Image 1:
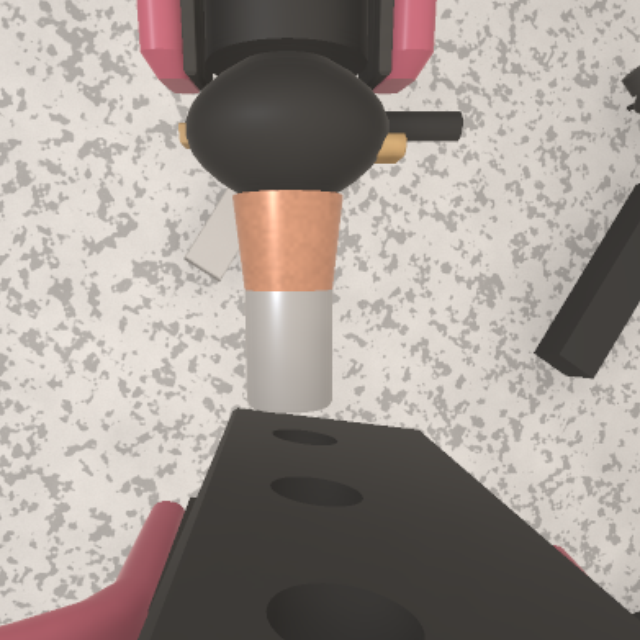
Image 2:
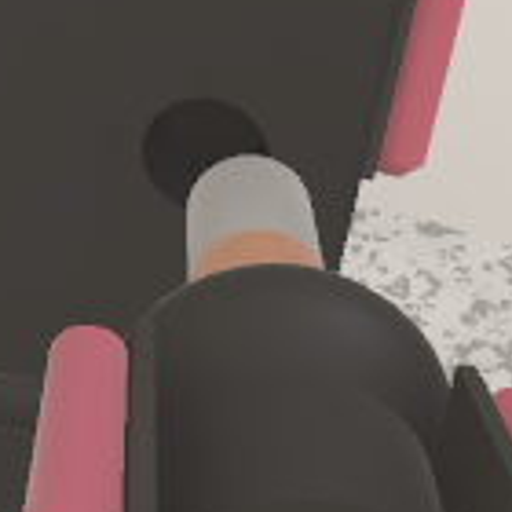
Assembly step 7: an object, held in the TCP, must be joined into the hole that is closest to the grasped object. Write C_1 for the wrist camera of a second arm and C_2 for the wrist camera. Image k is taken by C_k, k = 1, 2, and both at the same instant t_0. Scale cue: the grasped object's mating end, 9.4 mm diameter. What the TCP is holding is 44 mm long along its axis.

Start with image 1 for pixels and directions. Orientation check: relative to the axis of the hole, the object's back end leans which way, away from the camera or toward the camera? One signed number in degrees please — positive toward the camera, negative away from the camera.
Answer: 5
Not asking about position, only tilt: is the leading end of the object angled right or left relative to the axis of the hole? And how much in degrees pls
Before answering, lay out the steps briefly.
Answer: Leading end at (289, 403)
30 mm back along its center line: (287, 114)
If it were straight, that would be at (325, 122)
The difference has a component of 37.9 px left
At about 9.7 px/mm, that's 37.9 / 9.7 = 3.9 mm
Its back end leans asin(3.9 / 30) = 7° that way, so its leading end points right
Final answer: Right, 7 deg
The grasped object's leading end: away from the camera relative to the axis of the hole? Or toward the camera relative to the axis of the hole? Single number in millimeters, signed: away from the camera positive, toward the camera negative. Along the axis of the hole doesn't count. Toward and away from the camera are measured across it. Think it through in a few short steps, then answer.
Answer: Image 1: leading end at (289, 403), hole at (316, 490)
Image 2: leading end at (248, 209), hole at (205, 156)
Let g be the gap along the axis, d the offset away from image 1's camera, and s the offset to the right in image 1
s ≈ -4.3 mm
In image 1 it looks 8.9 mm out along the axis: 0.96 g + 0.28 d + 0.01 s = 8.9
In image 2 it looks 3.0 mm out along the axis: 0.47 g + 0.88 d = 3.0
Solving: g = 9.9 mm, d = -1.9 mm
Final answer: -1.9
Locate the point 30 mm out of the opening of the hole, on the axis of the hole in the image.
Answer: (352, 225)
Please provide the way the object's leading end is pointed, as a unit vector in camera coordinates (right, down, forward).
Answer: [0.01, 0.98, 0.18]
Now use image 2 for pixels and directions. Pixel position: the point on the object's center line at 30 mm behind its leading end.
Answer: (275, 452)
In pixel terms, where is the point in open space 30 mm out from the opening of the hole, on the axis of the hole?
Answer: (143, 372)
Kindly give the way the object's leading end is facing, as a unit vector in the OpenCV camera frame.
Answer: [0.00, -0.33, 0.95]
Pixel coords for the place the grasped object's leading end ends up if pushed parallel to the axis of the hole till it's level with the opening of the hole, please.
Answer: (260, 150)
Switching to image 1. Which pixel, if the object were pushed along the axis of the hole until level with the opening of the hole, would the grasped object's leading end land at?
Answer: (278, 490)
